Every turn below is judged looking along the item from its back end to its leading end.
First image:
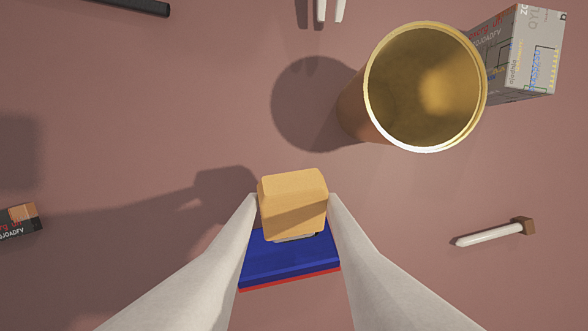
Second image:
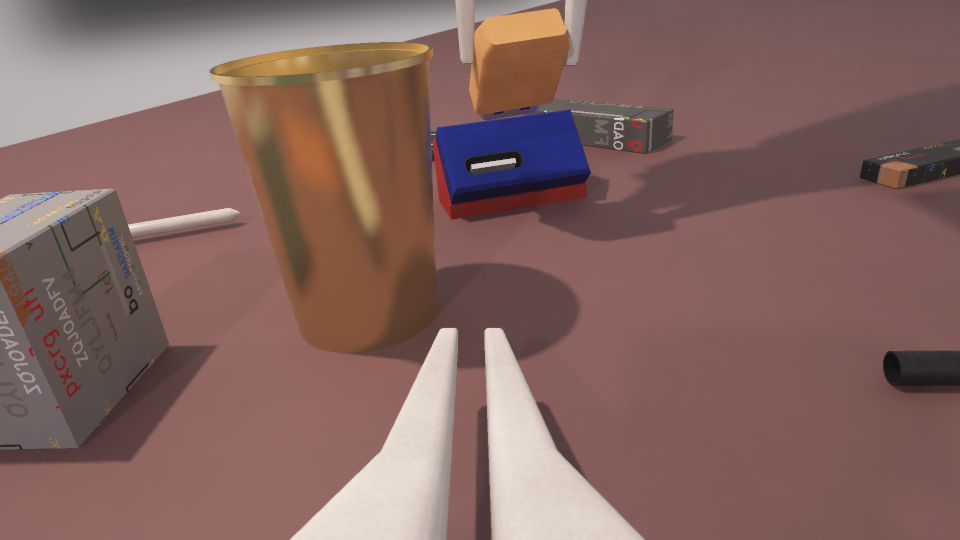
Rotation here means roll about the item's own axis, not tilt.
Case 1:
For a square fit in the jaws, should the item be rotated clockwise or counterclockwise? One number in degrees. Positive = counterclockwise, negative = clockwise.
-12
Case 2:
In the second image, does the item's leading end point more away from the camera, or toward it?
away
